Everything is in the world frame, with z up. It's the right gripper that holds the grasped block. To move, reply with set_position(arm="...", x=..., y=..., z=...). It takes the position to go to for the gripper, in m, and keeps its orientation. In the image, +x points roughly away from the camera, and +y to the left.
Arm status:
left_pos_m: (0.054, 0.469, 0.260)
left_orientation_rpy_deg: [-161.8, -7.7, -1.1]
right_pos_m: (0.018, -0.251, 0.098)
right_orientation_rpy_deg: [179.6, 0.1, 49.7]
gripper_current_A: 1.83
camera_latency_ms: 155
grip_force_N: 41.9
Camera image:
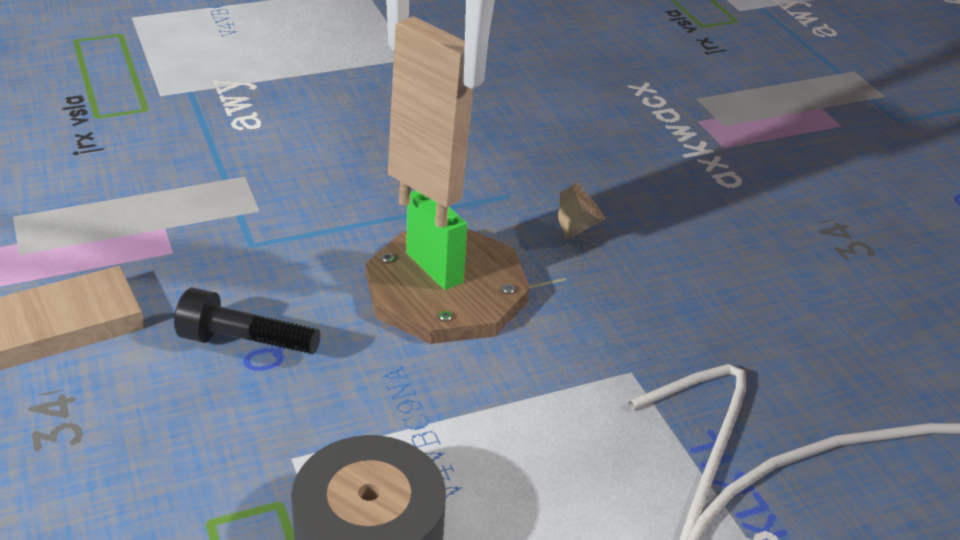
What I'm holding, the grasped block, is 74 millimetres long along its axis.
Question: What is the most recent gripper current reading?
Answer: 1.83 A

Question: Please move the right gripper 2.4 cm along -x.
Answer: set_position(arm="right", x=-0.006, y=-0.251, z=0.098)
